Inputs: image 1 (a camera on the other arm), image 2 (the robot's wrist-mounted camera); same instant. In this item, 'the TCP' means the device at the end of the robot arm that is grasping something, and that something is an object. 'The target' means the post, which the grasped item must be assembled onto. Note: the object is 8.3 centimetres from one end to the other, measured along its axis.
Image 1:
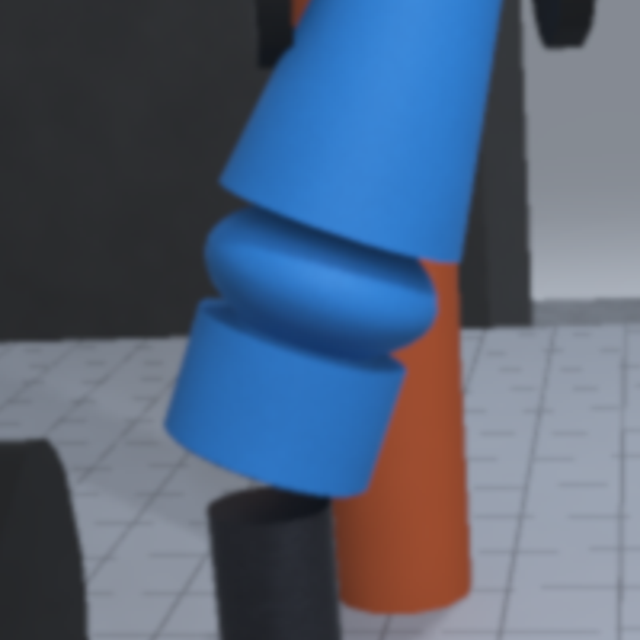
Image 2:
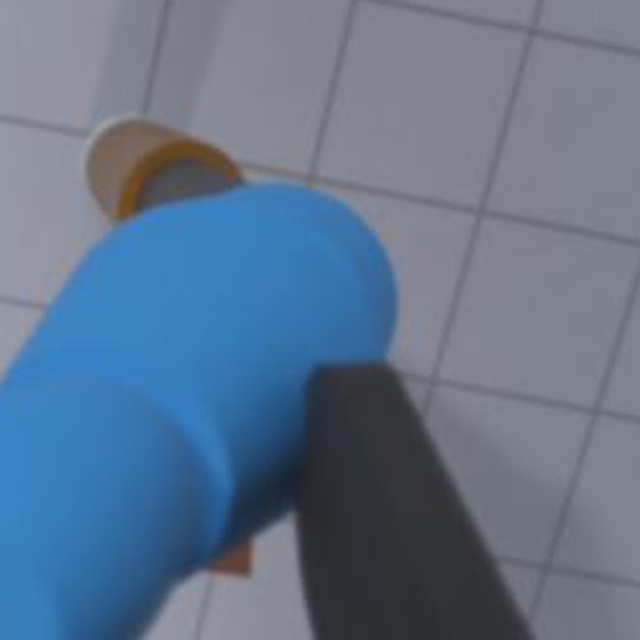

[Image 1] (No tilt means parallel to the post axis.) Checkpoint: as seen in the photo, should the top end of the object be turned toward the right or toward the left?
left
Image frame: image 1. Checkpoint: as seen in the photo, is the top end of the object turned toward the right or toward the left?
right
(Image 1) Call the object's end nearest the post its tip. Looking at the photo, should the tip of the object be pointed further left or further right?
It should be pointed further right.
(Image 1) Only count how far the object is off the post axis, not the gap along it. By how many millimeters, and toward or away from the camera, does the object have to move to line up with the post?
2.8 mm toward the camera.
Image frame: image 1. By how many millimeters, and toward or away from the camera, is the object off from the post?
2.8 mm away from the camera.
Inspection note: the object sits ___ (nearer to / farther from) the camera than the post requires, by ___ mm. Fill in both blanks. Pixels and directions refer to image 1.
Farther from, 2.8 mm
